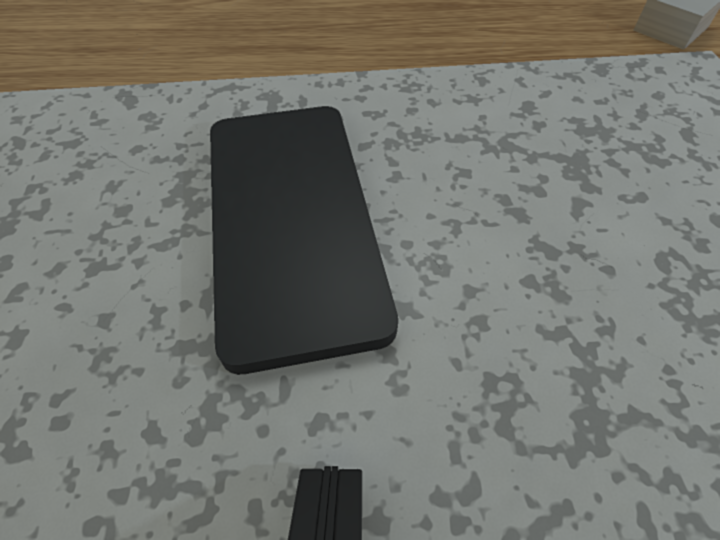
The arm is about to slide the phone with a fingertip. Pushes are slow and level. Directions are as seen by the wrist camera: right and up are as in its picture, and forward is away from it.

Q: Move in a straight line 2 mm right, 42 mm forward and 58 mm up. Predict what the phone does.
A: It slides, and turns counterclockwise by about 5° (seen from above).
